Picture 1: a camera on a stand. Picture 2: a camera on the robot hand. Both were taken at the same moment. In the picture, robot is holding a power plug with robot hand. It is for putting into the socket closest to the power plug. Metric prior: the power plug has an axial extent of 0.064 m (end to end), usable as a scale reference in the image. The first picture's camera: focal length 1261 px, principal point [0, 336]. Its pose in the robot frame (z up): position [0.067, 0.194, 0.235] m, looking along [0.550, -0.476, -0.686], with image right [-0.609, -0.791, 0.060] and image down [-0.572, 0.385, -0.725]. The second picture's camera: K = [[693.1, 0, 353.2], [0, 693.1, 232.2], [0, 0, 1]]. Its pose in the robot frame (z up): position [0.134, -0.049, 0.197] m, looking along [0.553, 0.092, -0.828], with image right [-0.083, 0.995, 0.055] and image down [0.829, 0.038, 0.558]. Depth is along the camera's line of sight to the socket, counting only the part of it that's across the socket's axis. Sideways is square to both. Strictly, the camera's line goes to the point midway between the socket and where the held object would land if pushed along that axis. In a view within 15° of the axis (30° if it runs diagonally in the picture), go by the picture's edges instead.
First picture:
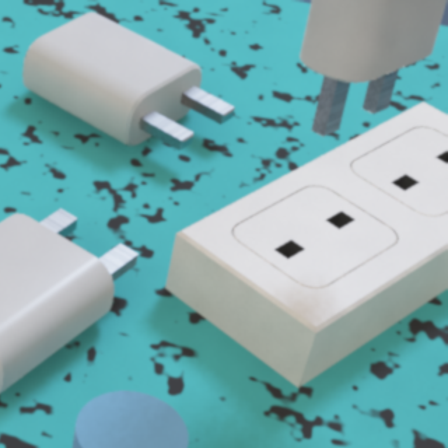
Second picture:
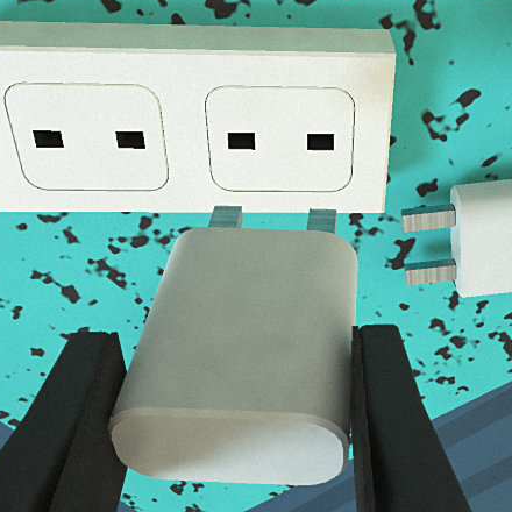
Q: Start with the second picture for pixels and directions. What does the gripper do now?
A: Swing the power plug's back end 5° right and 6° to the near side, pivoting on its tip. Then slide it straight in.
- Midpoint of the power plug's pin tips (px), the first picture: [350, 120]
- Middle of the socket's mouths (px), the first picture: [315, 234]
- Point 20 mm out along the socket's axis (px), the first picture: [332, 175]
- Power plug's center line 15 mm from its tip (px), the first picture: [364, 65]
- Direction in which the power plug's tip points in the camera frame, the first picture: [-0.06, 0.81, 0.59]
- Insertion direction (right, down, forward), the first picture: [-0.06, 0.72, 0.69]
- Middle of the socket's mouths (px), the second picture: [281, 141]
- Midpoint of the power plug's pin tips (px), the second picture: [276, 212]
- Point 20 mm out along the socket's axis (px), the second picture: [278, 176]
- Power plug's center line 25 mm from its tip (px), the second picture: [261, 287]
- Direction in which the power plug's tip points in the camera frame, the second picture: [0.04, -0.63, 0.77]
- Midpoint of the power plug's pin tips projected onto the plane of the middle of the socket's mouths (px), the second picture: [281, 140]
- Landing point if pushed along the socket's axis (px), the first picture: [316, 235]
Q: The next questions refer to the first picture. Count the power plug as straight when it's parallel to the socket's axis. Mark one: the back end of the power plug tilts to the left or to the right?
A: left
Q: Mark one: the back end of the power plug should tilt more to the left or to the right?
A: right
